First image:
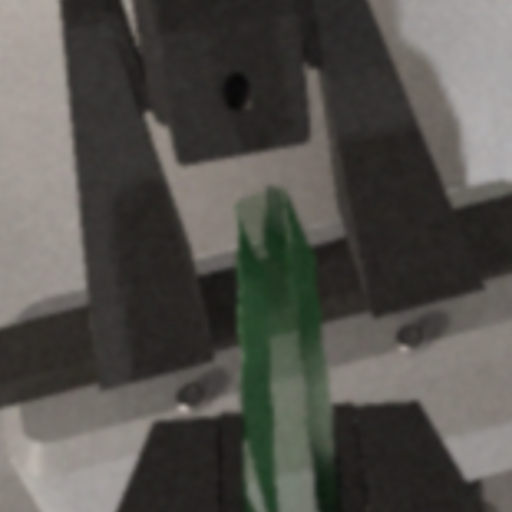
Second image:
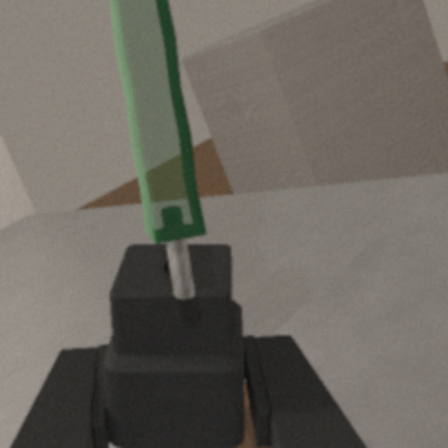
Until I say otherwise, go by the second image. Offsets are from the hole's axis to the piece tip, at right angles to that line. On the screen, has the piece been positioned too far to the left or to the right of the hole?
It has been positioned too far to the right.
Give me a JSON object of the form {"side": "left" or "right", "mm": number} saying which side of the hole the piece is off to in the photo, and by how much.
{"side": "right", "mm": 1.2}
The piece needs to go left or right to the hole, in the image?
Left
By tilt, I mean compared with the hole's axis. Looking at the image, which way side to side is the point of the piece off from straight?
Right
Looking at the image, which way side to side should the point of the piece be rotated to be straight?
Left
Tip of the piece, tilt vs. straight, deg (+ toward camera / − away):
11°
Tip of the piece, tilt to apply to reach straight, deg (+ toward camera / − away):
-11°
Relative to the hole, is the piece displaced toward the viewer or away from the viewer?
Toward the viewer
